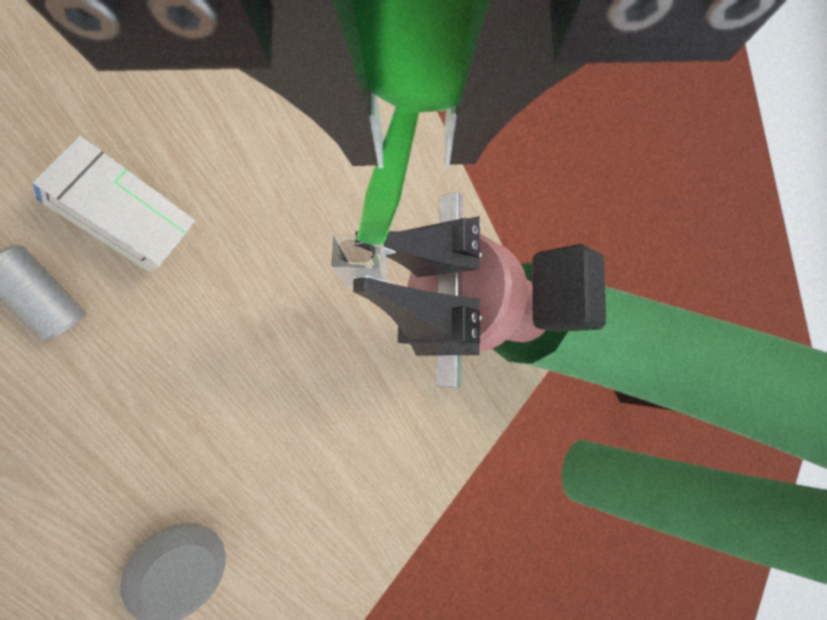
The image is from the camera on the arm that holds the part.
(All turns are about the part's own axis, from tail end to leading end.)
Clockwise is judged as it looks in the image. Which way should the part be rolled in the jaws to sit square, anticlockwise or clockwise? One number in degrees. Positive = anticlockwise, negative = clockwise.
8
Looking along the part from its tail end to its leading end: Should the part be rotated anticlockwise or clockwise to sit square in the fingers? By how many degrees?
8° anticlockwise
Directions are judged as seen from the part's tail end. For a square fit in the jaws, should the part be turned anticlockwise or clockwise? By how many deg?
8° anticlockwise
